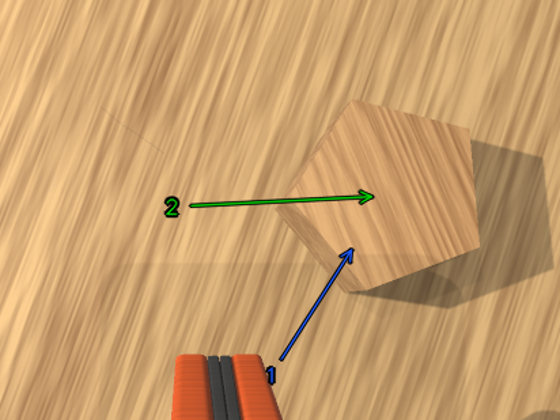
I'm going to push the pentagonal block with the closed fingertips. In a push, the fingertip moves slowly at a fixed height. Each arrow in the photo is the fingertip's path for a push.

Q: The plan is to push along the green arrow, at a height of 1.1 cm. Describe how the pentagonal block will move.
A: It slides along with almost no turn.
